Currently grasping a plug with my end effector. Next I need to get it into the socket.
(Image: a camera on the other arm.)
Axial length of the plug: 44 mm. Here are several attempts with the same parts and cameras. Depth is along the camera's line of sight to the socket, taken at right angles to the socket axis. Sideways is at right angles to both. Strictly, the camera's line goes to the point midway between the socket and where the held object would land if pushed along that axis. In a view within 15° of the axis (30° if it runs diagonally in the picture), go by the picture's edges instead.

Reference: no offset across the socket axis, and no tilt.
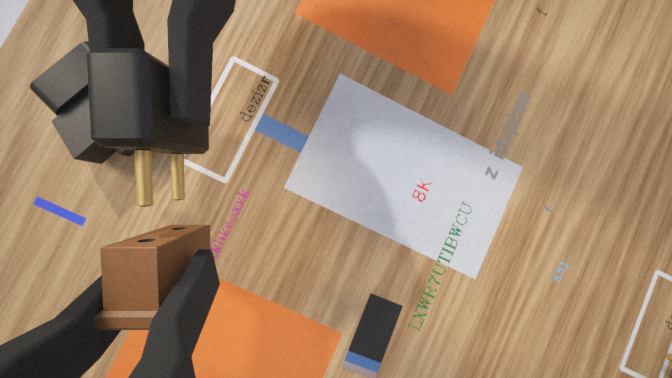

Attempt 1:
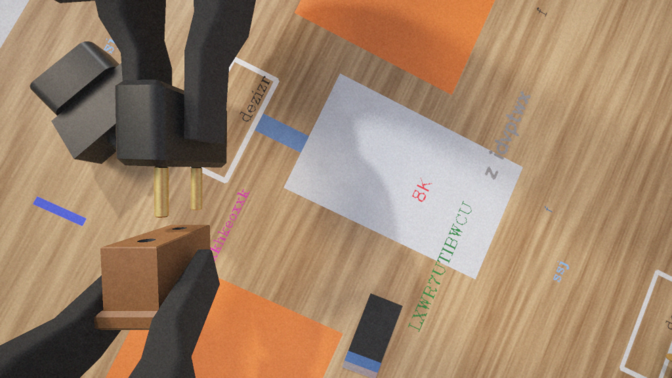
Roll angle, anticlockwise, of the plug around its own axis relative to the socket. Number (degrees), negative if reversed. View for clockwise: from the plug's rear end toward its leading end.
-9
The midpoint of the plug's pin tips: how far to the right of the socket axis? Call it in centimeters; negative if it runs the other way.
0.5
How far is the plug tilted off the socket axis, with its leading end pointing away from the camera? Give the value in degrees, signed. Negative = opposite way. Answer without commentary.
1
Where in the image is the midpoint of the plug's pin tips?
[180, 212]
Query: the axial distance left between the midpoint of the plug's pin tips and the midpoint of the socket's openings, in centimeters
0.6 cm

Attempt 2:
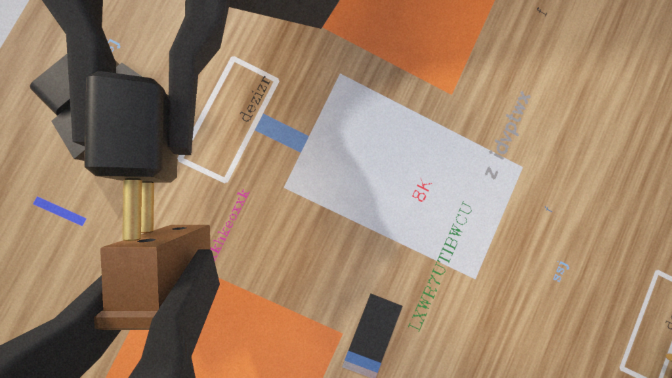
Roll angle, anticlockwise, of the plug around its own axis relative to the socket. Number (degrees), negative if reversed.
23
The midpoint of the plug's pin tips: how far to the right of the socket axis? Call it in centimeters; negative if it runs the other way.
-0.7
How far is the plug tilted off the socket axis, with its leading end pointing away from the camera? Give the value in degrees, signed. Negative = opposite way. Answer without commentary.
-4
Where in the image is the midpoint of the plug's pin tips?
[139, 236]
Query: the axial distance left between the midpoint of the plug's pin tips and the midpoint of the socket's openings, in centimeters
0.1 cm

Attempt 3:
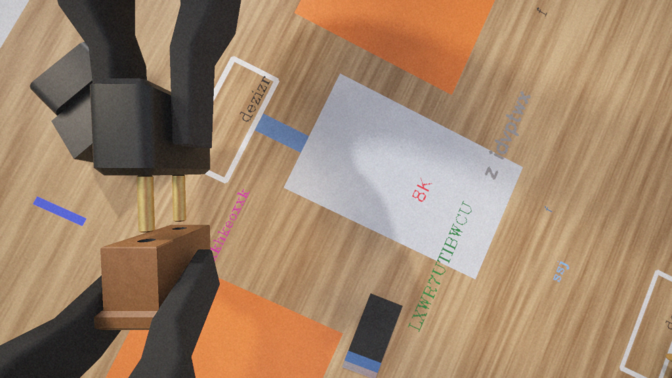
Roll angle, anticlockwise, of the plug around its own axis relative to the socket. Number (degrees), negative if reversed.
0
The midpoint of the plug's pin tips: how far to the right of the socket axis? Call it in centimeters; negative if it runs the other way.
0.0
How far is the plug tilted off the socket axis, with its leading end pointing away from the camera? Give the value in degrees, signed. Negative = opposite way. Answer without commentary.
0
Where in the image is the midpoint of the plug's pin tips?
[164, 225]
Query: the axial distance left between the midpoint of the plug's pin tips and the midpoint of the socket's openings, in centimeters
0.3 cm

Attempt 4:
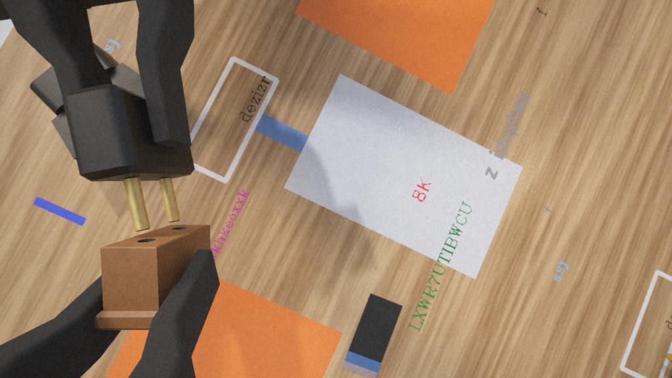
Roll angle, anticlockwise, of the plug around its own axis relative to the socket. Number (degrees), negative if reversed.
1
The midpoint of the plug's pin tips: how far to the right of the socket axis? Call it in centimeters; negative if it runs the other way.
-0.1
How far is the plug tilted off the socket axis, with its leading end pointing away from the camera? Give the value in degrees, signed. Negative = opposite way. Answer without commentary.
-7
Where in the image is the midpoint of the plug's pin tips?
[160, 225]
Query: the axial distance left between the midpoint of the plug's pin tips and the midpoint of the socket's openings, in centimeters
0.2 cm

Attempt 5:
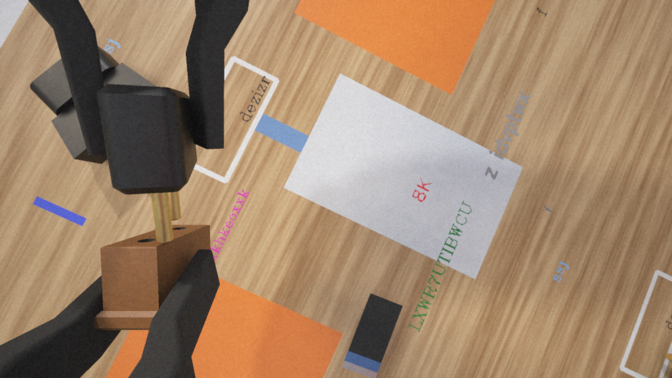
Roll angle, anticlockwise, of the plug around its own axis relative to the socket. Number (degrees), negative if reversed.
21
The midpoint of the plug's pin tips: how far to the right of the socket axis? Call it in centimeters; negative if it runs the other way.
0.2
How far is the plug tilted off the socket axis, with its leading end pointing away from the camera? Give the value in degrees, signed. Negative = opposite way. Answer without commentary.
11
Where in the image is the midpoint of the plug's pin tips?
[170, 228]
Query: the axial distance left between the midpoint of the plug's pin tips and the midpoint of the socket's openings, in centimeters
0.2 cm

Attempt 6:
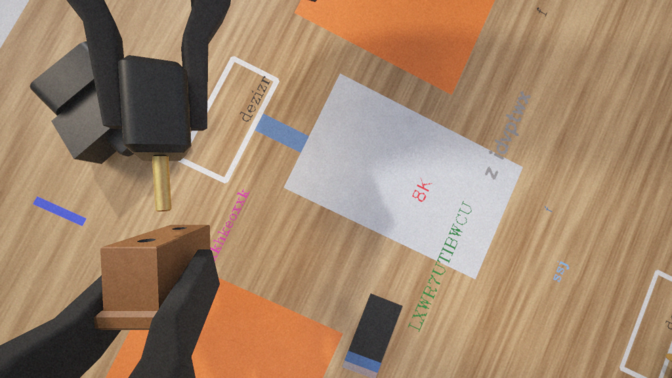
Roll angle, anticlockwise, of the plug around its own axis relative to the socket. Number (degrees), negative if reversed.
30
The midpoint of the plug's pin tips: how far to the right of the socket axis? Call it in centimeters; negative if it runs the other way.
0.0
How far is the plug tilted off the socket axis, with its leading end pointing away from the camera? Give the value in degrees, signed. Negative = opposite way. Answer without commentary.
-2
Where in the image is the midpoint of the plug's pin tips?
[164, 208]
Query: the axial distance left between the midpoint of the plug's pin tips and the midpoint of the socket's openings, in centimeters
0.9 cm

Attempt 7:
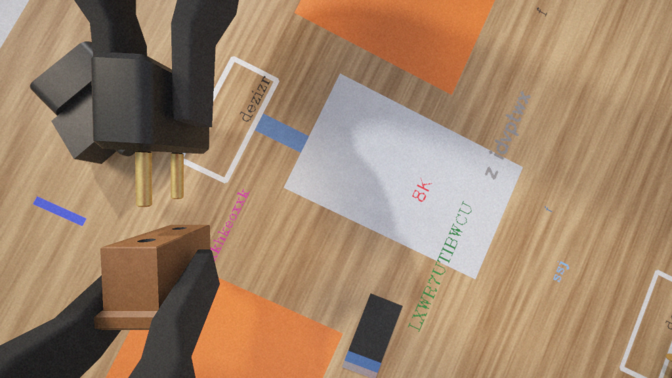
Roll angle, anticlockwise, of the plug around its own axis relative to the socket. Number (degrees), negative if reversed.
0
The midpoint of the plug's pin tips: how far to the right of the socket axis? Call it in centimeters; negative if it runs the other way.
0.0
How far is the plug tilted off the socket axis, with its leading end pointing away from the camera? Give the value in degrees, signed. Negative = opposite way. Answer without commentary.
3
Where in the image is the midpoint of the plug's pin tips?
[162, 202]
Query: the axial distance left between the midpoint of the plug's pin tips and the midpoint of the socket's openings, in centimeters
1.1 cm
